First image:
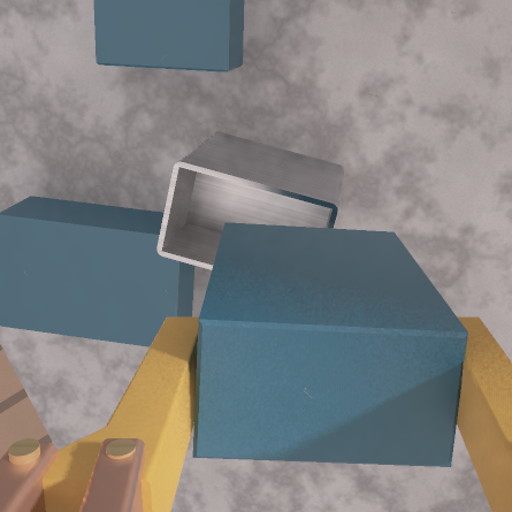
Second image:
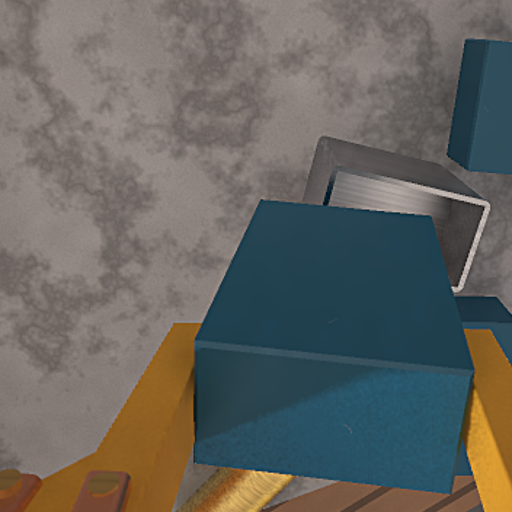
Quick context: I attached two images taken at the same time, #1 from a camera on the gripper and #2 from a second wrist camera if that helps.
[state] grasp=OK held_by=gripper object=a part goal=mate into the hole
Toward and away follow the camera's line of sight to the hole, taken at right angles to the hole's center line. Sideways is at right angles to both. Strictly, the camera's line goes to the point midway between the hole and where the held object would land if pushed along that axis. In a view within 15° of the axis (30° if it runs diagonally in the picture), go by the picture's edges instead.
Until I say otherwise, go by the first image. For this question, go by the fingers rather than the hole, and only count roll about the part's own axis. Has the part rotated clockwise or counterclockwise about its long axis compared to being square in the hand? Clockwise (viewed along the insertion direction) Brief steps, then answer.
Across its tip, its midline runs from (225, 267) to (386, 276)
Square in the fingers, that would run from (225, 272) to (386, 270)
So it's rolled about 4° clockwise
Answer: clockwise
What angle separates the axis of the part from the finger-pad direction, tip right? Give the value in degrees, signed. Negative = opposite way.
-3
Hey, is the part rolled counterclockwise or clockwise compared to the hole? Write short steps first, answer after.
Across its tip, its midline runs from (225, 267) to (386, 276)
Matched to the hole, that would run from (227, 253) to (383, 289)
So it's rolled about 10° counterclockwise
Answer: counterclockwise
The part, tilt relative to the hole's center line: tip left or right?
left
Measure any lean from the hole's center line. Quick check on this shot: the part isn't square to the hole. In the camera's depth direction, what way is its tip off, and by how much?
Away from the camera, 7°
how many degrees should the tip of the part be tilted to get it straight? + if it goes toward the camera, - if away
+7°
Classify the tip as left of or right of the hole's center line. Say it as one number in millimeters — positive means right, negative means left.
25.5
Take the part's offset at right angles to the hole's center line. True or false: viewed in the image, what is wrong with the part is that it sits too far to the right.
True
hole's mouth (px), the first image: (245, 230)
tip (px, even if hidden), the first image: (306, 271)
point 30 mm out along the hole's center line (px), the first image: (228, 258)
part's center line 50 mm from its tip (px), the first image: (317, 331)
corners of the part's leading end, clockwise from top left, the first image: (227, 224), (390, 233), (382, 317), (223, 309)
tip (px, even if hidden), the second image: (341, 249)
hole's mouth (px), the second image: (399, 231)
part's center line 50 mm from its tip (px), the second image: (334, 331)
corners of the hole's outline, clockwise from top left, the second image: (337, 170), (485, 206), (457, 287), (314, 256)
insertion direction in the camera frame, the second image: [-0.06, -0.26, 0.96]
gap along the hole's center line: 29.2 mm
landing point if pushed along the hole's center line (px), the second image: (332, 222)
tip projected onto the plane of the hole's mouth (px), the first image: (313, 242)
